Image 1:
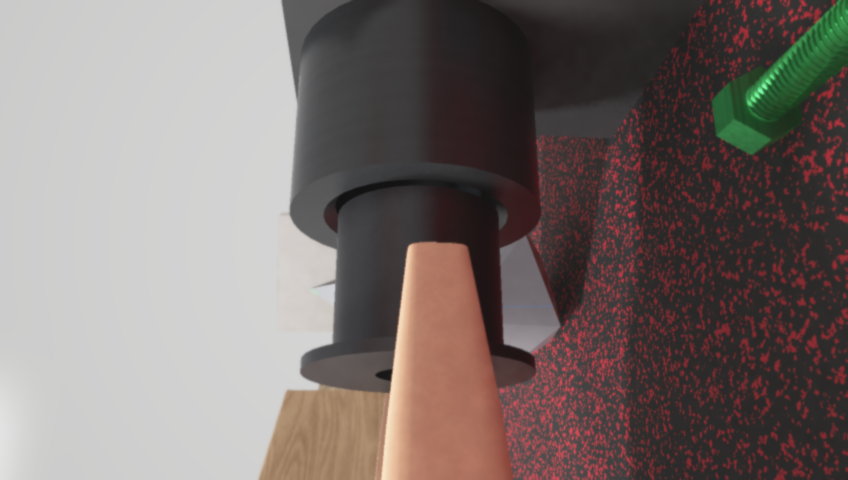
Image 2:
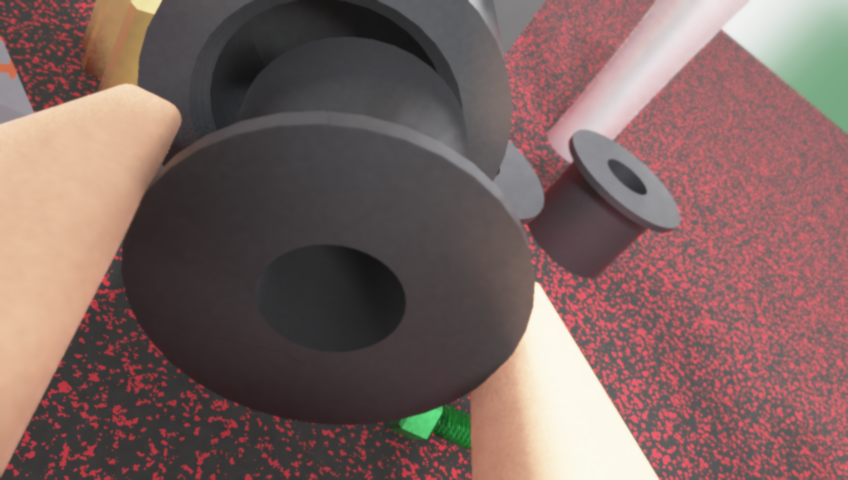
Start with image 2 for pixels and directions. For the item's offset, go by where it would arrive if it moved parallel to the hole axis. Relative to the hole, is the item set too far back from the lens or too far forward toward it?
Too far back from the lens, 1.5 mm.
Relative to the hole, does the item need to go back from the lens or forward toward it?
Forward toward the lens, 1.5 mm.
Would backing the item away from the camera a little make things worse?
Yes
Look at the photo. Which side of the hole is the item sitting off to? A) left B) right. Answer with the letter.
B
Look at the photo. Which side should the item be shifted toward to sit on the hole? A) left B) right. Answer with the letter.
A
